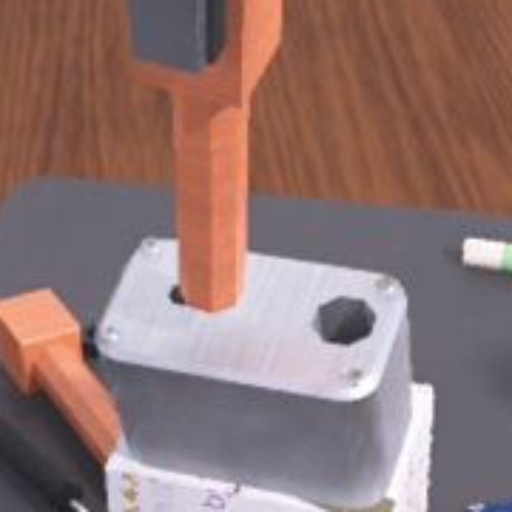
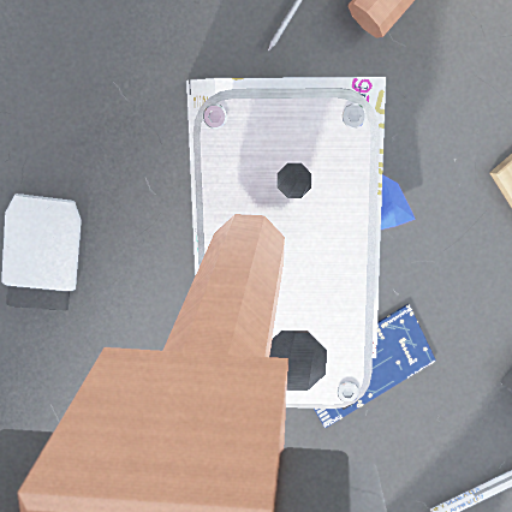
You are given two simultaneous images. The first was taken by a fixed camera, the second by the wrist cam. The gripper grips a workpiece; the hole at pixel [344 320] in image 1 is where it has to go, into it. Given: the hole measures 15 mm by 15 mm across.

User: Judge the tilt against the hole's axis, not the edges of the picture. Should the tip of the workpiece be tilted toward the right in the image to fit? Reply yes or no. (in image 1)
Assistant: yes
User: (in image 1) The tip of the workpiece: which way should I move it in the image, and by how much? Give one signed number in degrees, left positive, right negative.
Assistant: -7.5°
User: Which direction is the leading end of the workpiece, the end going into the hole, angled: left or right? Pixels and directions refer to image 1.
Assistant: left
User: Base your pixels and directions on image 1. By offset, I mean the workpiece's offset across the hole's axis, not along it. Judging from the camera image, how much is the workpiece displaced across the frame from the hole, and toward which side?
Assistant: 30.1 mm toward the left
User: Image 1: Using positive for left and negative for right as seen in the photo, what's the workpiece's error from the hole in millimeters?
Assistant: +30.1 mm
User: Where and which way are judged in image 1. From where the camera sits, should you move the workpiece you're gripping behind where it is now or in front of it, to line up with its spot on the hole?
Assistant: In front
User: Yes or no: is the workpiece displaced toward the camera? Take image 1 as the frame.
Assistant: No
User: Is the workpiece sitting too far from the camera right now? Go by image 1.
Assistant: Yes
